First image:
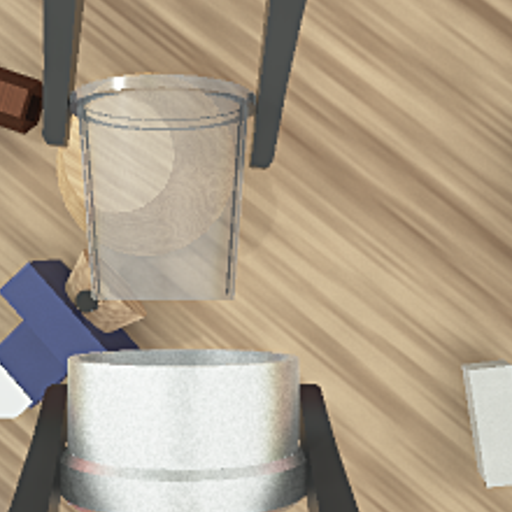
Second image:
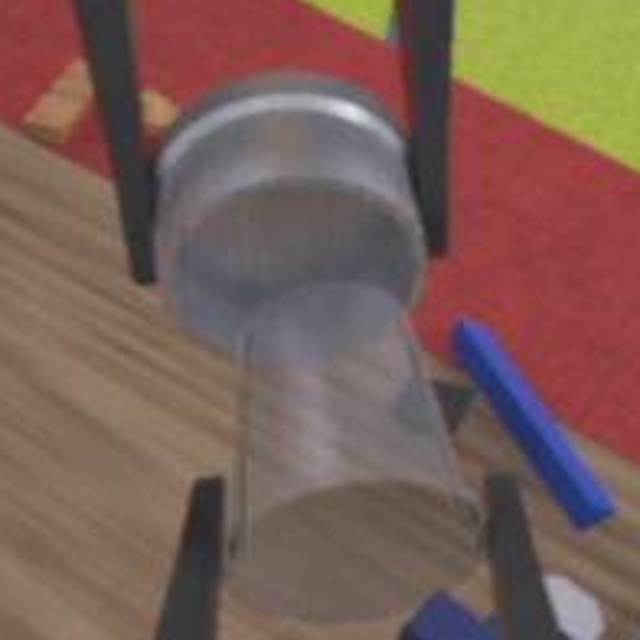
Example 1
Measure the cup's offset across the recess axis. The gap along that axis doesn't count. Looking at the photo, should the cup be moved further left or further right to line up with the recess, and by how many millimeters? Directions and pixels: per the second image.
Further left, 3.3 mm

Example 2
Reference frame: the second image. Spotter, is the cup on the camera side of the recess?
No

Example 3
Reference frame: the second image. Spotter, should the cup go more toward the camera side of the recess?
Yes
